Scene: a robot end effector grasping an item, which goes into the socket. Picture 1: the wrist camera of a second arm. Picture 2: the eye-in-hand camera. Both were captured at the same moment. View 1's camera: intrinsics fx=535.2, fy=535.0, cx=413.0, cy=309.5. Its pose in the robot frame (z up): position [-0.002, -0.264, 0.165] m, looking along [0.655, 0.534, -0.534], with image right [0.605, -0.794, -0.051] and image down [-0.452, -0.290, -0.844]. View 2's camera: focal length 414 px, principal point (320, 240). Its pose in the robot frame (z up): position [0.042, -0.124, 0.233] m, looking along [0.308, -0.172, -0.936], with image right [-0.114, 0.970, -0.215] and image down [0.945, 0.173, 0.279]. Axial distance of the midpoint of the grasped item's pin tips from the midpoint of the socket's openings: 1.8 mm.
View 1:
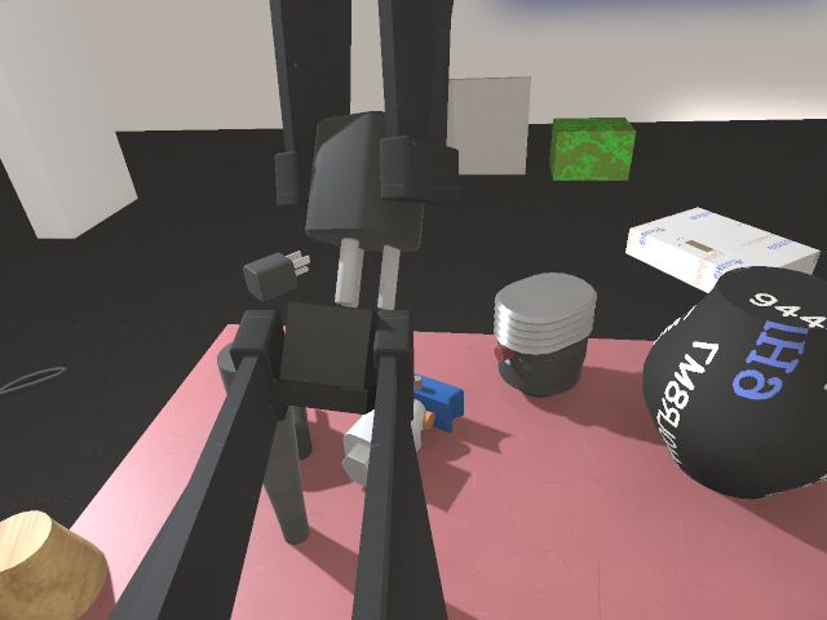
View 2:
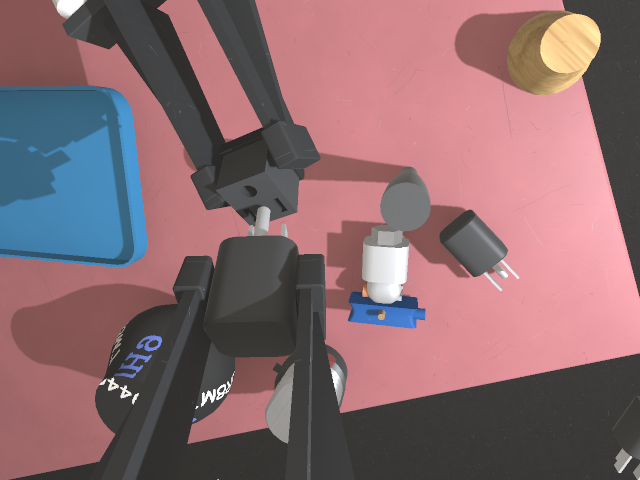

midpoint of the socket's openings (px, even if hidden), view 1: (342, 309)
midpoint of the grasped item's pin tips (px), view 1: (356, 306)
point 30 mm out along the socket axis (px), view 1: (355, 197)
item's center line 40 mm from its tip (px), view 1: (371, 164)
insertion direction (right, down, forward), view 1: [-0.11, 0.99, -0.06]
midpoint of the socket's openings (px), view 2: (257, 201)
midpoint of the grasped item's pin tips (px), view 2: (266, 220)
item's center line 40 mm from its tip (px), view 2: (255, 313)
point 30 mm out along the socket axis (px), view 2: (248, 269)
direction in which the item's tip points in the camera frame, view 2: [0.01, -0.78, 0.63]
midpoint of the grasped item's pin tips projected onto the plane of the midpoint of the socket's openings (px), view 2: (267, 217)
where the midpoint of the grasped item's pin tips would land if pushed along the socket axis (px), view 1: (355, 312)

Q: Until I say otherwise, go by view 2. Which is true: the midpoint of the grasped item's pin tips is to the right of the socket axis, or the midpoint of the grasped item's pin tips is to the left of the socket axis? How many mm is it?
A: right, 4.2 mm

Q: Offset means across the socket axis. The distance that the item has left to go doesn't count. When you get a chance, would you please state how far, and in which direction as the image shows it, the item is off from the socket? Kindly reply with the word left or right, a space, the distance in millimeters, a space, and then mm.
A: right 4.2 mm

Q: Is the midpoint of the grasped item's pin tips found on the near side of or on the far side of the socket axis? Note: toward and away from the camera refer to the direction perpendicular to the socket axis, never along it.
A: far side

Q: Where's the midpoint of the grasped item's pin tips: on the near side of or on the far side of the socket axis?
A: far side

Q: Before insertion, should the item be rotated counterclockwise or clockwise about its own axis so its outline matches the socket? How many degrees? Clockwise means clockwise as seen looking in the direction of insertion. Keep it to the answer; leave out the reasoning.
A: counterclockwise, 22°

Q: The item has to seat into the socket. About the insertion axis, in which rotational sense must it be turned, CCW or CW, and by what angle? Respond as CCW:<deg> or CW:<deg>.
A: CCW:22

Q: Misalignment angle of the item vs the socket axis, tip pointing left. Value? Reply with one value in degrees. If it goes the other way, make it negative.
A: 0

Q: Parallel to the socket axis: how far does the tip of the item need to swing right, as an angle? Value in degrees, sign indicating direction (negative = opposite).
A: 0

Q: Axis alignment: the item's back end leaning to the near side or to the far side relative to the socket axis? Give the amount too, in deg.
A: near side, 1°
